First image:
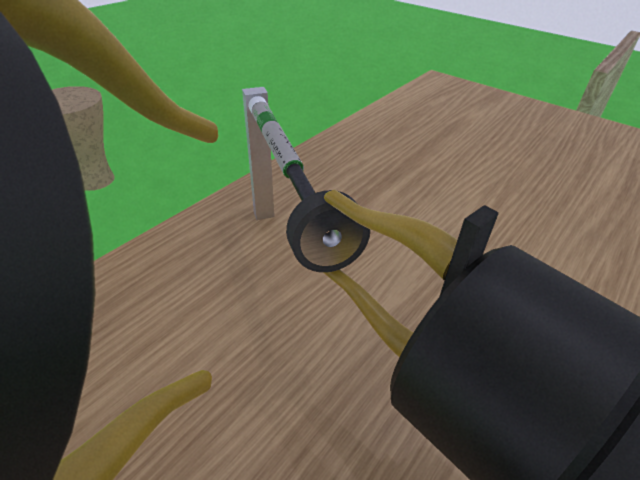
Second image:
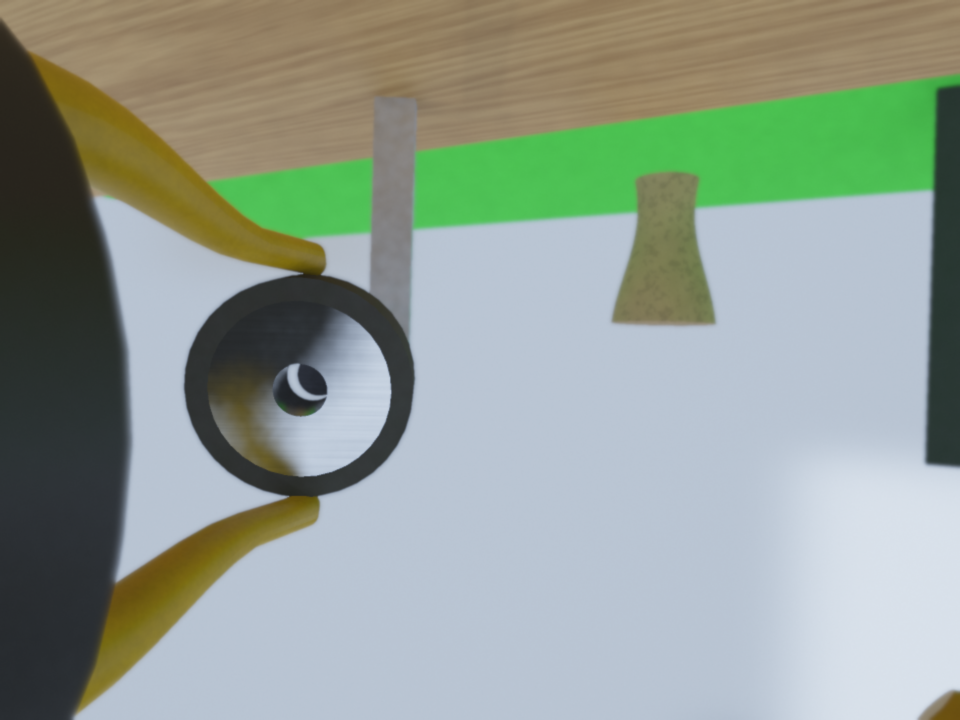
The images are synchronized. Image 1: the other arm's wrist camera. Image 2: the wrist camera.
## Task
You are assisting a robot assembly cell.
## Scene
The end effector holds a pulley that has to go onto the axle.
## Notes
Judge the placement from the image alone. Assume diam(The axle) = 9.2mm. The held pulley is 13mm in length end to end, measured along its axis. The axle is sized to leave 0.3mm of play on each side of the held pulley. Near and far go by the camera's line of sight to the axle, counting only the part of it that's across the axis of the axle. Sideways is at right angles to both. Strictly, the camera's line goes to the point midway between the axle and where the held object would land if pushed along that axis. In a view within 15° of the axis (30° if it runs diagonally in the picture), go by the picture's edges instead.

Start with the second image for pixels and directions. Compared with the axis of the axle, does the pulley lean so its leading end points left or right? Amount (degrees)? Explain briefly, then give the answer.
Leading end at [312, 375]
10 mm back along its center line: [303, 386]
If it were straight, that would be at [301, 377]
The difference has a component of 1.7 px right
At about 5.49 px/mm, that's 1.7 / 5.49 = 0.3 mm
Its tail end leans asin(0.3 / 10) = 2° that way, so its leading end points left
Final answer: left, 2 degrees
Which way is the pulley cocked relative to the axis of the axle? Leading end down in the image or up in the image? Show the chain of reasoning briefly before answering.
Leading end at [312, 375]
10 mm back along its center line: [303, 386]
If it were straight, that would be at [301, 377]
The difference has a component of 9.1 px down in the image
At about 5.42 px/mm, that's 9.1 / 5.42 = 1.7 mm
Its tail end leans asin(1.7 / 10) = 10° that way, so its leading end points up in the image
Final answer: up
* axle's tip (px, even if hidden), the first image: [319, 216]
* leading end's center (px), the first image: [324, 225]
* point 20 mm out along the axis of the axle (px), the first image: [333, 240]
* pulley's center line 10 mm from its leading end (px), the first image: [330, 235]
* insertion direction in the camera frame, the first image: [-0.33, -0.63, 0.70]
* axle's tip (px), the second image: [319, 374]
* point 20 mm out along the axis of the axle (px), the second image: [296, 378]
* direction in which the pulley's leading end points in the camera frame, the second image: [-0.08, -0.17, 0.98]
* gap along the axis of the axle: 7.6 mm
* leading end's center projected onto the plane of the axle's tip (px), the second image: [320, 374]
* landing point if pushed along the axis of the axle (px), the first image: [319, 216]
